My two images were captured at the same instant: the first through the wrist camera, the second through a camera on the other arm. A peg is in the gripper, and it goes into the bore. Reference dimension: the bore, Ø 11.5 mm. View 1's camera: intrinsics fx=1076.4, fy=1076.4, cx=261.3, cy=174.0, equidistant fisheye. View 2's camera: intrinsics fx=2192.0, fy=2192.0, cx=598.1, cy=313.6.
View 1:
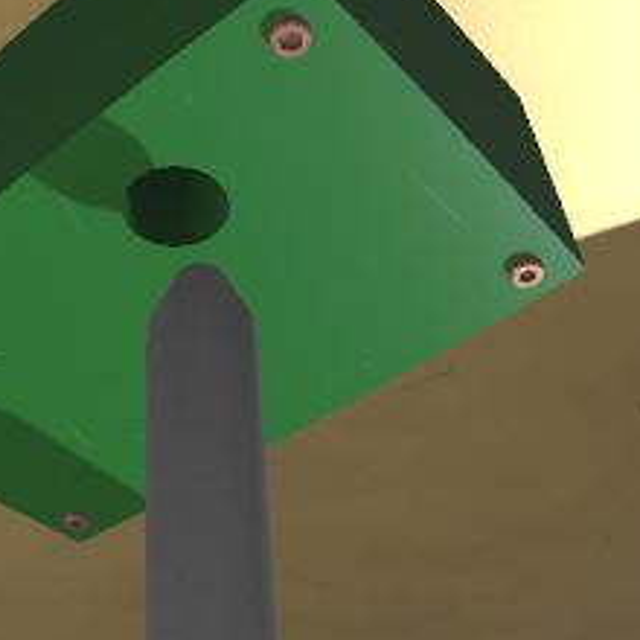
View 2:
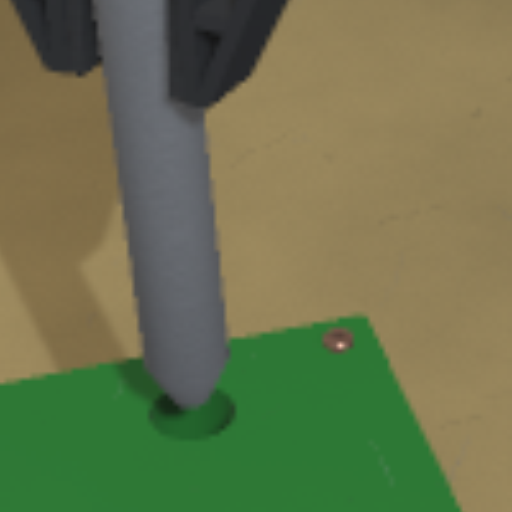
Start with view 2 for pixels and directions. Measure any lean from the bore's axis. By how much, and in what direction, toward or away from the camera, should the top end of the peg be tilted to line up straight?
3° away from the camera

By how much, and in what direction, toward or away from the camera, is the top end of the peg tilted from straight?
3° toward the camera

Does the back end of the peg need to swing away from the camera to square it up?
Yes

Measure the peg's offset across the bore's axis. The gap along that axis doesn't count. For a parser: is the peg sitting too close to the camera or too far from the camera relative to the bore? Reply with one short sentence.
It is too close to the camera.

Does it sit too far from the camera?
No.
